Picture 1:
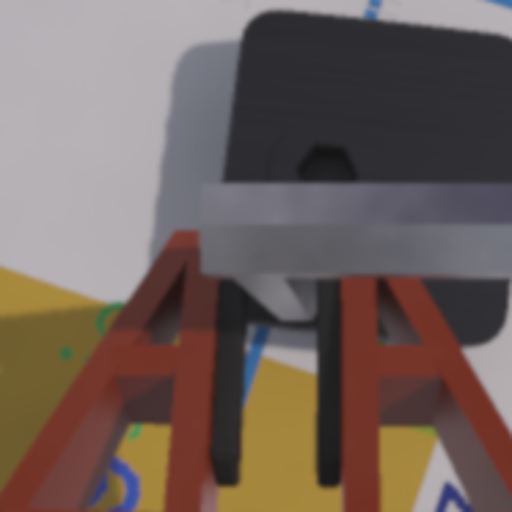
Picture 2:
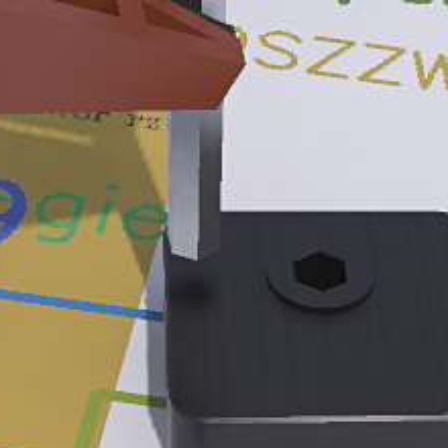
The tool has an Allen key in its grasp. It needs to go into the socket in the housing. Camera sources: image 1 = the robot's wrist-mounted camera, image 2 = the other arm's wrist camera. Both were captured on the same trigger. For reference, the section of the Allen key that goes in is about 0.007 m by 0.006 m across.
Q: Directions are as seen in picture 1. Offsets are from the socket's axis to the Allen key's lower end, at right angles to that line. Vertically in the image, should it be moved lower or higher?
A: Higher
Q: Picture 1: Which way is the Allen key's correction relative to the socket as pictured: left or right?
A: Right
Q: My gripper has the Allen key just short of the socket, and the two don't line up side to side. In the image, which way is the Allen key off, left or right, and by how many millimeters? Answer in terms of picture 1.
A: Left, 3.6 mm
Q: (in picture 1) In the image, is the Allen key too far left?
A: Yes
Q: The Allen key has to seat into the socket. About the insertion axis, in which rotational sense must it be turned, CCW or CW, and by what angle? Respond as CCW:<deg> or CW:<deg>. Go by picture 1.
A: CW:6
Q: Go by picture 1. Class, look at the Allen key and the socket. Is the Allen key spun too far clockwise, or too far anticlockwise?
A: anticlockwise
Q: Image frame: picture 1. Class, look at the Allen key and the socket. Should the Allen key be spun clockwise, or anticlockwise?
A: clockwise
